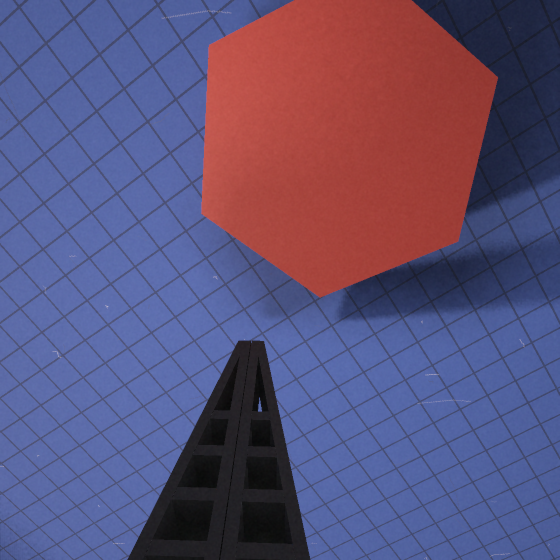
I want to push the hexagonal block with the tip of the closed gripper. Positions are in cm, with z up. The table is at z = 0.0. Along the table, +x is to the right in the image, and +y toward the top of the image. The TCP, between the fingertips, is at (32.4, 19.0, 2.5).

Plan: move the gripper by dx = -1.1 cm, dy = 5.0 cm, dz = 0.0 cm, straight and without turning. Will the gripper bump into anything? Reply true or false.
true

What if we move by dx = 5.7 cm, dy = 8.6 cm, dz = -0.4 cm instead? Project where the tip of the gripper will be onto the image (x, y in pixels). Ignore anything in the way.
(488, 29)
